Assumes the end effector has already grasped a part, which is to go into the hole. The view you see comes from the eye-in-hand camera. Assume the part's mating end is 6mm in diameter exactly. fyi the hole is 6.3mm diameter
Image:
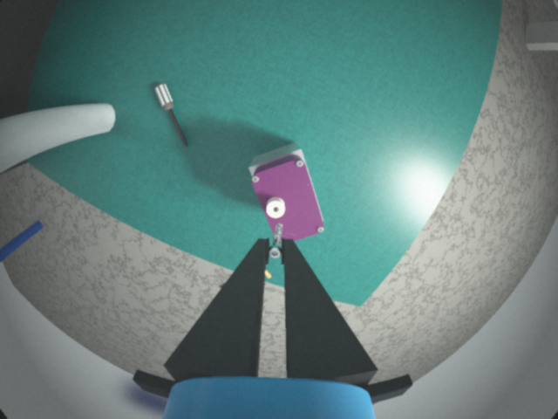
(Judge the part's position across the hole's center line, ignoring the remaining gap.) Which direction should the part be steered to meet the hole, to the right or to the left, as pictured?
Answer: It should be steered to the left.

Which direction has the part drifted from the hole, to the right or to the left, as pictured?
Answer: It has drifted to the right.

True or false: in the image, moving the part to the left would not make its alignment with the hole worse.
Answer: True

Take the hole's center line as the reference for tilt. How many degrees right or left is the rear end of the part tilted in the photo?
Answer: 6° left.

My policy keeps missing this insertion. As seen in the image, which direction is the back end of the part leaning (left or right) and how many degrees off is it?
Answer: Left, 6 degrees

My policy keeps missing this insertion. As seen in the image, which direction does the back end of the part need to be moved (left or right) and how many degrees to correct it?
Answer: Right, 6 degrees
